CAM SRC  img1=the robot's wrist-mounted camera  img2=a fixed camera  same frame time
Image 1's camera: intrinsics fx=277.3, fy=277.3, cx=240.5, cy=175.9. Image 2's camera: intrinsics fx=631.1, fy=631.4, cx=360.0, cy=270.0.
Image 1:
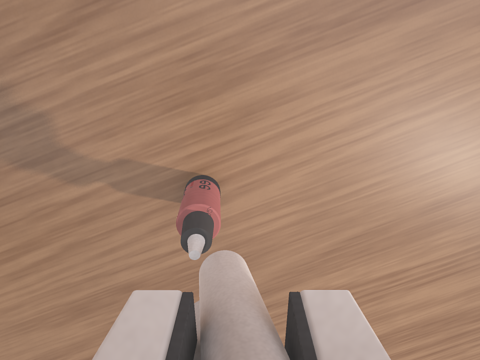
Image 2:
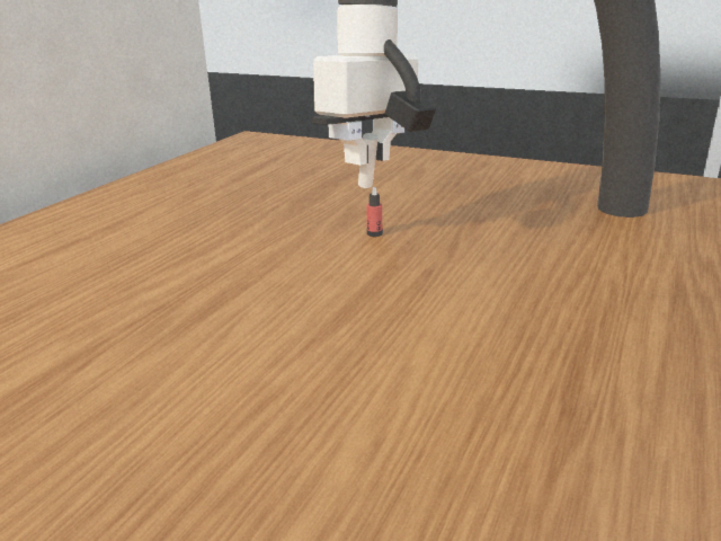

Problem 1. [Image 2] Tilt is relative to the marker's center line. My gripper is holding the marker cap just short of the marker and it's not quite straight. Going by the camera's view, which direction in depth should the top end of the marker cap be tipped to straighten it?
Away from the camera
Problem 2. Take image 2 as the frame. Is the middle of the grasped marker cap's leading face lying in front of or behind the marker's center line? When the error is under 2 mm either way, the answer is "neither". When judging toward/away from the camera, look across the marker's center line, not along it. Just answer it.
In front
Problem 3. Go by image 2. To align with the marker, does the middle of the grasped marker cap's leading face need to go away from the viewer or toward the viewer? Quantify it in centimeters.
Away, 0.33 cm
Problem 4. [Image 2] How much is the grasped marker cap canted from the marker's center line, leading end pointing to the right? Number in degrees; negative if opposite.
-7
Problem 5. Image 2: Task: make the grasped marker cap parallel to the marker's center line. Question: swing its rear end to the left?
Yes
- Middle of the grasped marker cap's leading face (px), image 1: (223, 273)
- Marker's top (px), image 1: (194, 255)
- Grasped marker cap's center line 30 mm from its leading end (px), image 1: (237, 335)
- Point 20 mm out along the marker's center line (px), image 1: (188, 301)
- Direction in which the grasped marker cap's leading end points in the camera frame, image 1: [-0.16, -0.08, 0.98]
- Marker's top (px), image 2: (374, 187)
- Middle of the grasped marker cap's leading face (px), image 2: (365, 184)
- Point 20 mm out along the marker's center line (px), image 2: (373, 169)
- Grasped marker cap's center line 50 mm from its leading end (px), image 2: (369, 142)
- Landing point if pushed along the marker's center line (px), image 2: (365, 188)
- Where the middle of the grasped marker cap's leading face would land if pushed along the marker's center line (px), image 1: (223, 264)
